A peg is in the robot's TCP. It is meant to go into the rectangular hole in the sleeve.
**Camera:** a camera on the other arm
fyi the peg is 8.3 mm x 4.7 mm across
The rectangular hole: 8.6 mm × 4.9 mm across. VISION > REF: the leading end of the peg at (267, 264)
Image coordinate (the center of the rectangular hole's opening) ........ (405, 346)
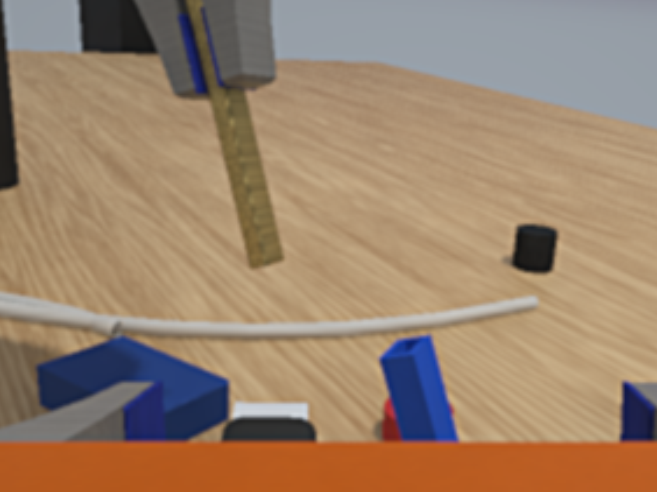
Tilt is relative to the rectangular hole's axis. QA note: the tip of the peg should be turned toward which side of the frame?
Right

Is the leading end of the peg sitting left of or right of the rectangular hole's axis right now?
left

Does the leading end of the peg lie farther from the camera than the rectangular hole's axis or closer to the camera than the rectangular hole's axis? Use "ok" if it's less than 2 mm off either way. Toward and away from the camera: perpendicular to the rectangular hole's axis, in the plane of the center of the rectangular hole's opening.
farther

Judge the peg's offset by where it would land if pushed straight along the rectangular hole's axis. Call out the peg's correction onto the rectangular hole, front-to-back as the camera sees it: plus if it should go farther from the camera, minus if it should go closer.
-10.9 mm

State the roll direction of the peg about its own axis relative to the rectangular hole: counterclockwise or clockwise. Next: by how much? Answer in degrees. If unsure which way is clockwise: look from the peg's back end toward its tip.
Hard to tell from this view: somewhere between 15° clockwise and 14° counterclockwise. A closer look or another angle would help.
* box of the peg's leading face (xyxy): [248, 260, 286, 269]
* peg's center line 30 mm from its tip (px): (235, 128)
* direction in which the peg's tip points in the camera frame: [0.20, 0.97, 0.15]
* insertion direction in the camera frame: [0.25, 0.94, 0.24]
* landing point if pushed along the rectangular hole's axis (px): (298, 364)
